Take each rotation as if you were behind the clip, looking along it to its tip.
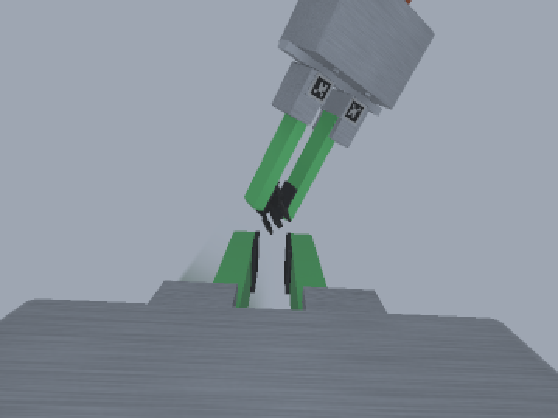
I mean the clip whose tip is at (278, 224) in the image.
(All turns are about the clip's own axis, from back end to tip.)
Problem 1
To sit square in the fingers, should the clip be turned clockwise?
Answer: yes
